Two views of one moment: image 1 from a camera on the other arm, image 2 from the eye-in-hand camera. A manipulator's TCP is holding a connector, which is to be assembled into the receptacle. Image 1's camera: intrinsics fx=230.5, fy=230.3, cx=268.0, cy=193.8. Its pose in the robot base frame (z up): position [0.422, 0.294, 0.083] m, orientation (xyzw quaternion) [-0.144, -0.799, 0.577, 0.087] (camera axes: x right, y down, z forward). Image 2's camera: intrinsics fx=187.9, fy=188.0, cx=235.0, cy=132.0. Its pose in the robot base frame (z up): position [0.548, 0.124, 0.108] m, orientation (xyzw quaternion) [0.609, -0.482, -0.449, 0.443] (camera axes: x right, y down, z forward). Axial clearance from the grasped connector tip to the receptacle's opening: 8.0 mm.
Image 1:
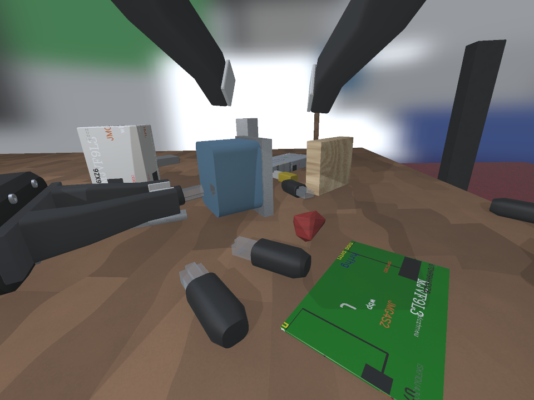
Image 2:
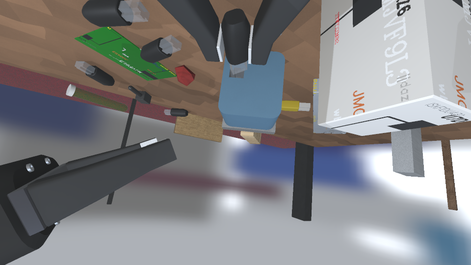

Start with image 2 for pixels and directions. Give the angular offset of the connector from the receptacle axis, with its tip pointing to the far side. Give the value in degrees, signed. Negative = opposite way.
-4
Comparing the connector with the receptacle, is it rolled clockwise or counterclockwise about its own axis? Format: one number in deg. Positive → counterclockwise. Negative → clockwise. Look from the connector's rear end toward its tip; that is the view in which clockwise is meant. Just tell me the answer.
+28
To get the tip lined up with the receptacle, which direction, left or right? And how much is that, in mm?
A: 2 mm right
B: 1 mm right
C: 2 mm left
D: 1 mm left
C
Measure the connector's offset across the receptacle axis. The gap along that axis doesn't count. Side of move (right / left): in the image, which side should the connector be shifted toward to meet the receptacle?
Left
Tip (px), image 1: x=201, y=189
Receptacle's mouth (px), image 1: x=212, y=189
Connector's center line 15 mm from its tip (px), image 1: x=182, y=194
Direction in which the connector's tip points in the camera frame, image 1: [0.85, -0.26, 0.45]
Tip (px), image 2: x=238, y=69
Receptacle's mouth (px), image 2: x=236, y=73
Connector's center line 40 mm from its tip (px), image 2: x=235, y=26
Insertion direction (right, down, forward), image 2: [0.07, 0.21, 0.97]
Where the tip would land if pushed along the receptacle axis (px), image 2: x=239, y=74
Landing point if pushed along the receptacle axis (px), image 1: x=211, y=188
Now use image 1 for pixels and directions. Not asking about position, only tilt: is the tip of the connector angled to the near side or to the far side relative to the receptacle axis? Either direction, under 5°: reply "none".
none
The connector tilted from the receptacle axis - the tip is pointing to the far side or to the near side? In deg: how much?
Near side, 1°
